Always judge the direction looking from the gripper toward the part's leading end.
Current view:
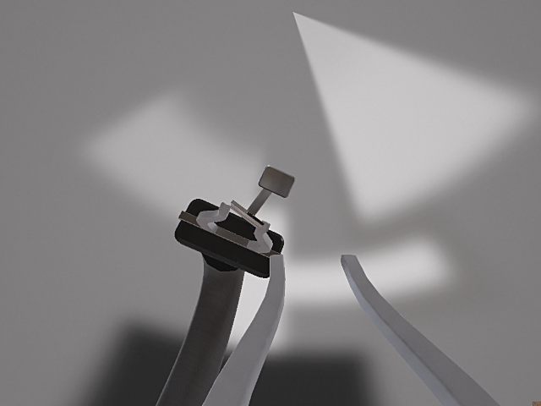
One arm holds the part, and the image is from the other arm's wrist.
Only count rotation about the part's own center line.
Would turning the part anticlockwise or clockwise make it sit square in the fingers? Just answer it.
clockwise
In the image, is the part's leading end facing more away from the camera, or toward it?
toward
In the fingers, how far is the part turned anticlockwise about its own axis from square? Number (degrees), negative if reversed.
+13
